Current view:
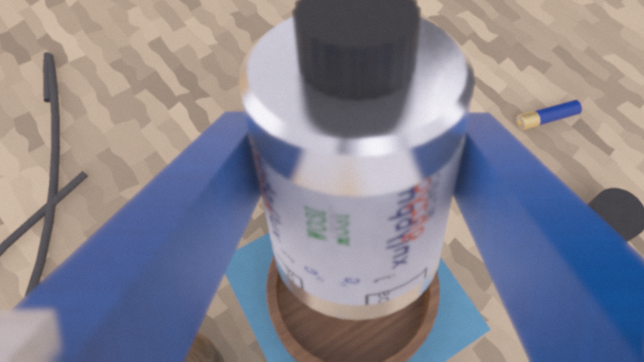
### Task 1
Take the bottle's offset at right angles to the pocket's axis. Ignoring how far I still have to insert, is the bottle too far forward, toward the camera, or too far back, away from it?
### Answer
It's too far back.
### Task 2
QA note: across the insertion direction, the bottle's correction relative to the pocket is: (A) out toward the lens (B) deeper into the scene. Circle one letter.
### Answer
A
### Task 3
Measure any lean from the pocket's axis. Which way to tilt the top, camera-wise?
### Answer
Toward the camera.
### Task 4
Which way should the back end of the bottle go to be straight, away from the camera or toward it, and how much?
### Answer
Toward the camera, 14 degrees.
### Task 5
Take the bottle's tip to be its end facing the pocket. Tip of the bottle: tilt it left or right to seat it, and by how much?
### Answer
Left by 5°
